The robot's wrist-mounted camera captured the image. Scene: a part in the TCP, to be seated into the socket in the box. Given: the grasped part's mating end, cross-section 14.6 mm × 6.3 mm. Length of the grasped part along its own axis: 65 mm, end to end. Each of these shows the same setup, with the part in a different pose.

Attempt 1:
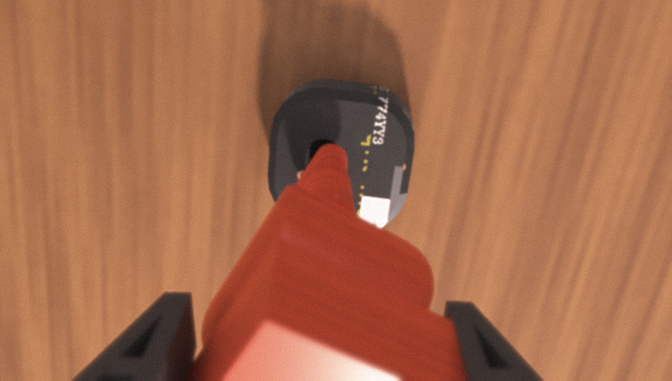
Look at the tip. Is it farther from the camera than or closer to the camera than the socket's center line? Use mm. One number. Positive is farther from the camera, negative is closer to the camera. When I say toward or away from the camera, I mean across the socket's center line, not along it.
-1.8
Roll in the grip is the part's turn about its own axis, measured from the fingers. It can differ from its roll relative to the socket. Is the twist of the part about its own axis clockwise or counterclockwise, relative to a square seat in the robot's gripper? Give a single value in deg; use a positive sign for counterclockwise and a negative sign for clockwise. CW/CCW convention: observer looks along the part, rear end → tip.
-29
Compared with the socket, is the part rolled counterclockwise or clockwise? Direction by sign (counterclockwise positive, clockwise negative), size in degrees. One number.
-25

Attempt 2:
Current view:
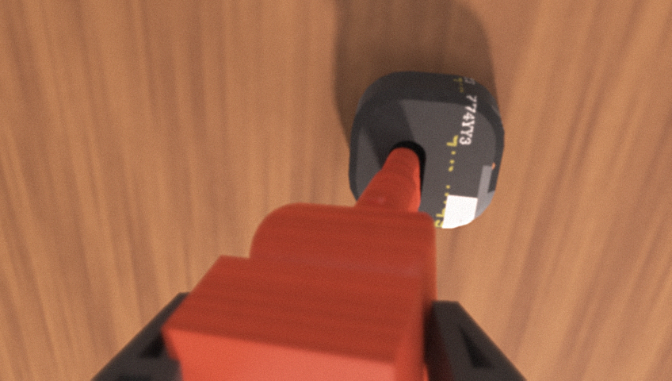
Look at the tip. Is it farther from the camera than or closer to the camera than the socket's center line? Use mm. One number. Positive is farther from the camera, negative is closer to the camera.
0.4
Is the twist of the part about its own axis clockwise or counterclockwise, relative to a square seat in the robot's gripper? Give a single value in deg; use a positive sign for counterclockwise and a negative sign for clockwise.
8
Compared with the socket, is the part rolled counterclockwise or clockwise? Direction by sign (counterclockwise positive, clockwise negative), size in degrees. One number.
8

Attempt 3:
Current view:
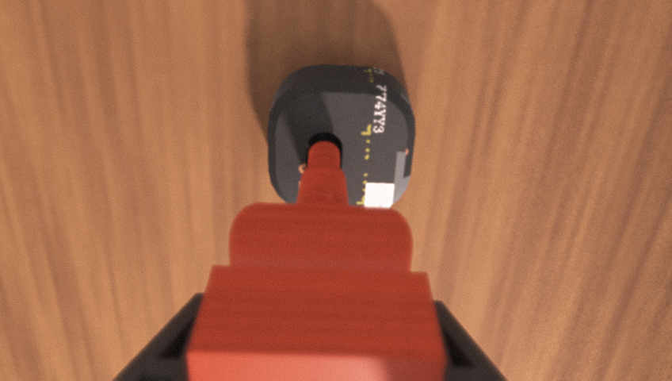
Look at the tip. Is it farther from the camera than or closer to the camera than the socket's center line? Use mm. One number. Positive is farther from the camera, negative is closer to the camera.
0.0
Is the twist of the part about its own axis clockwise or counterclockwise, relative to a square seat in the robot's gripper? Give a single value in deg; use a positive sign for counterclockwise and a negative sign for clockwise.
0
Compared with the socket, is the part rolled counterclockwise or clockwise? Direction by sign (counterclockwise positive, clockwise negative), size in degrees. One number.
0

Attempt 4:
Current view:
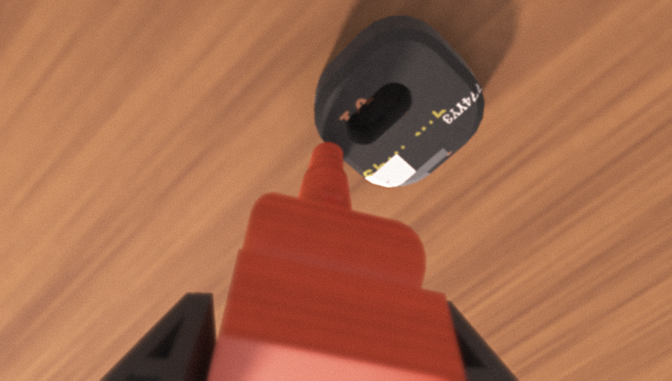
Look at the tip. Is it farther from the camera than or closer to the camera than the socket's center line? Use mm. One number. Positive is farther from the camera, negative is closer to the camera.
10.8
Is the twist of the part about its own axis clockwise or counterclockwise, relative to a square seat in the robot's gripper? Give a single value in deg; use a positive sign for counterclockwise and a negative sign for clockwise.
-13
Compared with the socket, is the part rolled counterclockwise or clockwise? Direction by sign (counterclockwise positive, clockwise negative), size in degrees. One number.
29

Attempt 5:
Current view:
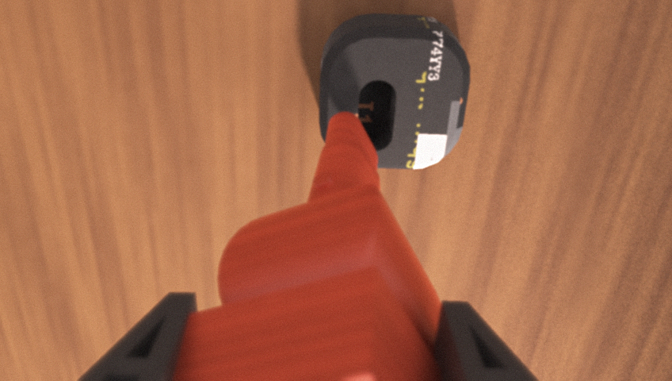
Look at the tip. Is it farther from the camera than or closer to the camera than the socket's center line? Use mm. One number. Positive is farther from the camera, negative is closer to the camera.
1.6
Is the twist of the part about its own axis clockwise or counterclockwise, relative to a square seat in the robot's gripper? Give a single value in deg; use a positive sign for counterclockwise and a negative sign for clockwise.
28
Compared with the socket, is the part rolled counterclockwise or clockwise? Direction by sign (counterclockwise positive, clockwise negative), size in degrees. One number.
28

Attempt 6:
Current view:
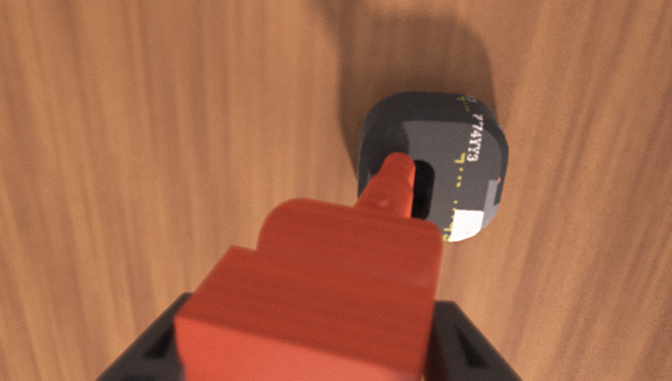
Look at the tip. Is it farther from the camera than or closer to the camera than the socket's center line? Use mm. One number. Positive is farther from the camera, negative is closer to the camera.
-3.9
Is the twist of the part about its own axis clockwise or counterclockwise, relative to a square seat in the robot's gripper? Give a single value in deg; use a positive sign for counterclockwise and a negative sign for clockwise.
0
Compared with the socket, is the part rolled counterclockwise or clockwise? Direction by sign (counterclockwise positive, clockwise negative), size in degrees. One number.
0

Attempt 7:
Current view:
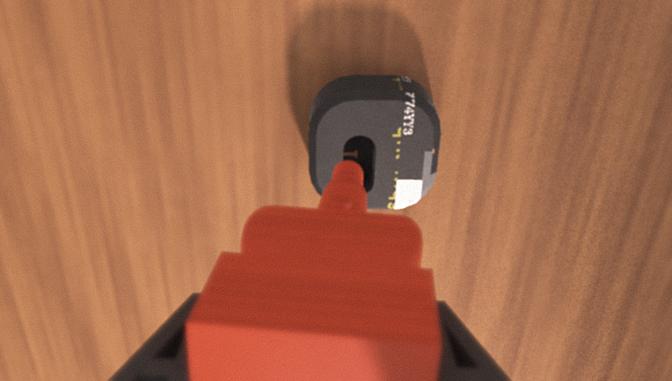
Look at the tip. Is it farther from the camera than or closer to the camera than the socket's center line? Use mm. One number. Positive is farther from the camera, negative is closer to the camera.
-2.7
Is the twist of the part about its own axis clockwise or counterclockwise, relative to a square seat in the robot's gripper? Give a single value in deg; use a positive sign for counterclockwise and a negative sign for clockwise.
0
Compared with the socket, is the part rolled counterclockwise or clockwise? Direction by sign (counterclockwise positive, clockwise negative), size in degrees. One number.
-2

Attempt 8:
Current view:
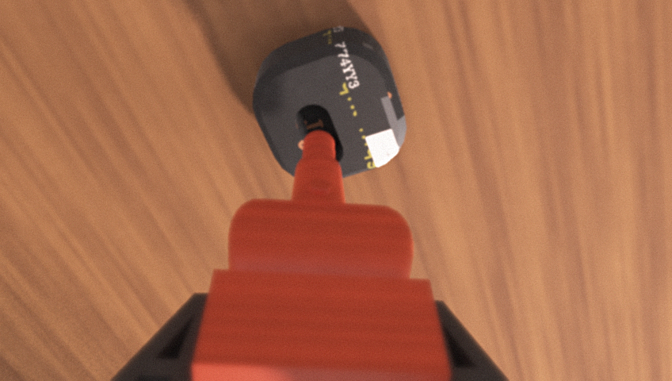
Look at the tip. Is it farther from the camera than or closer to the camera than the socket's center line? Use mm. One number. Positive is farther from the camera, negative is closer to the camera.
0.4
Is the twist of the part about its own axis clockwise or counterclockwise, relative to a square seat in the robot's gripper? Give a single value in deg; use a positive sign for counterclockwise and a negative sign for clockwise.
-2
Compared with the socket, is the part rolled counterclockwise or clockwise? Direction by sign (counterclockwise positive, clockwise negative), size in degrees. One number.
-24
